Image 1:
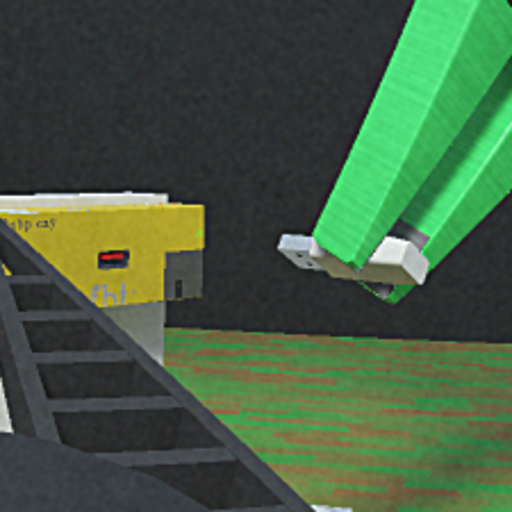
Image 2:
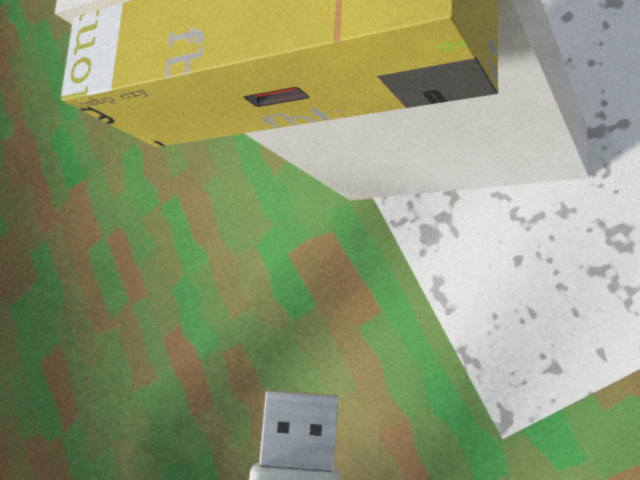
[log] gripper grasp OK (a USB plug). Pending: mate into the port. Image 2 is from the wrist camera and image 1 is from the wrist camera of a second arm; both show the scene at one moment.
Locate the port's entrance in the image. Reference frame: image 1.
(113, 259)

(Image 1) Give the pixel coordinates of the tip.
(291, 251)

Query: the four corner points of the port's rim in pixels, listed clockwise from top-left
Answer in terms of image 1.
(99, 252), (128, 250), (127, 266), (98, 268)

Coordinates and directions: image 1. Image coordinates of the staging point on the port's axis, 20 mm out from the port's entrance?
(159, 265)

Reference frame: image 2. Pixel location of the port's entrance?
(276, 97)

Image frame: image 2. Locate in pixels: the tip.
(302, 392)

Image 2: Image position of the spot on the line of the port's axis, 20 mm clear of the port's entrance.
(269, 190)

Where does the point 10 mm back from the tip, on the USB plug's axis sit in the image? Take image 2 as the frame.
(297, 455)

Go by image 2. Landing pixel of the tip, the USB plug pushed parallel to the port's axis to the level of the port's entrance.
(321, 72)

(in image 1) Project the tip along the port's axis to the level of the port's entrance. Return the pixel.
(145, 237)

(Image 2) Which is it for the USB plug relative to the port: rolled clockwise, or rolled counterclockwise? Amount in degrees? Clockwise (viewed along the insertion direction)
clockwise, 30 deg

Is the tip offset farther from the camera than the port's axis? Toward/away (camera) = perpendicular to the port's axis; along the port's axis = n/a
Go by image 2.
no

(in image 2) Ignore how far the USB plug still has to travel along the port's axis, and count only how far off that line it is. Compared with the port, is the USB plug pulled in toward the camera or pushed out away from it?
Pulled in
